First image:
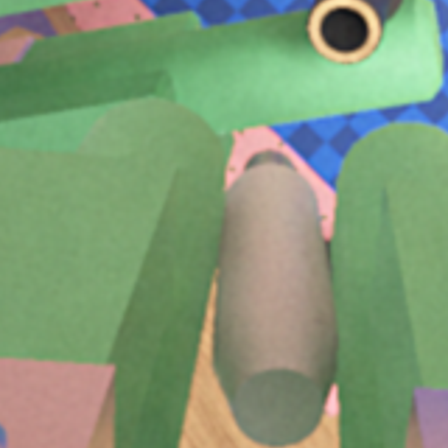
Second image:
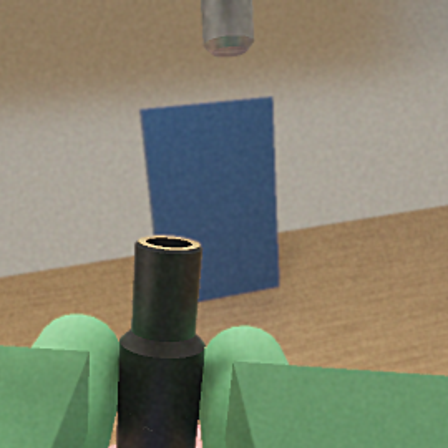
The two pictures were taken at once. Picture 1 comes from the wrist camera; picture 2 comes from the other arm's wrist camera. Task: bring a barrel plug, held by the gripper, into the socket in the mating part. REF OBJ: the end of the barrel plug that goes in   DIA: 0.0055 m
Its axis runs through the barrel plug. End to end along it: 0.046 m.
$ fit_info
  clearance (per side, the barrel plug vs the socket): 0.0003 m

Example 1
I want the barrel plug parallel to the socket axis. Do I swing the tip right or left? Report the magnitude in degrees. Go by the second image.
9 degrees left
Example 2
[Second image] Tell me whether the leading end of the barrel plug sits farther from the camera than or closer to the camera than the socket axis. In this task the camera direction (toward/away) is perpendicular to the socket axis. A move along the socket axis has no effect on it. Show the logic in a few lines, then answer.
The second image: tip at (229, 52), socket at (169, 242)
The first image: tip at (269, 172), socket at (344, 30)
Let g be the gap along the axis, d the offset away from the second image's camera, and s the offset to the right in the second image
s ≈ 5.3 mm
In the second image it looks 20.5 mm out along the axis: 0.98 g + 0.21 d - 0.01 s = 20.5
In the first image it looks -3.1 mm across the axis (right is positive): 0.9 d + 0.44 s = -3.1
Solving: g = 22.3 mm, d = -6.0 mm
Final answer: closer
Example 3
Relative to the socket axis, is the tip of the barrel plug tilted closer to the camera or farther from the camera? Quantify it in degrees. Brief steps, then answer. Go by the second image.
If it were straight, the barrel plug would be seen about 93° from end-on
It's seen about 105° from end-on
Its rear end leans 105 - 93 = 12° farther from the camera, so its tip points closer to the camera
Final answer: 12 degrees closer
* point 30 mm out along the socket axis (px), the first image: (305, 157)
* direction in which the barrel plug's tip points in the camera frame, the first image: [-0.09, -0.39, 0.92]
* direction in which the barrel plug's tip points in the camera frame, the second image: [0.07, 0.98, 0.20]
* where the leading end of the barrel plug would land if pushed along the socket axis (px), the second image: (210, 257)
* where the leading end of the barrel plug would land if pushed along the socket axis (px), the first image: (302, 78)
